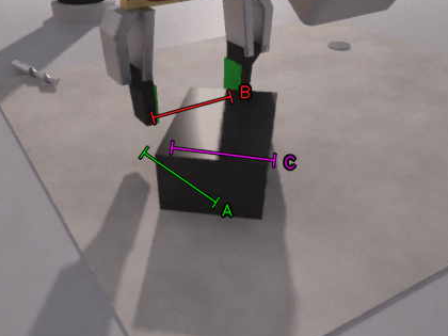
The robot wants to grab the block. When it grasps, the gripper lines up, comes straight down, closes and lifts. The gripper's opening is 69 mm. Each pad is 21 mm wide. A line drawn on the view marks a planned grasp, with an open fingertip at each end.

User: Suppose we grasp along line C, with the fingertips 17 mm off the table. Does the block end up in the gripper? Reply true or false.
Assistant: true
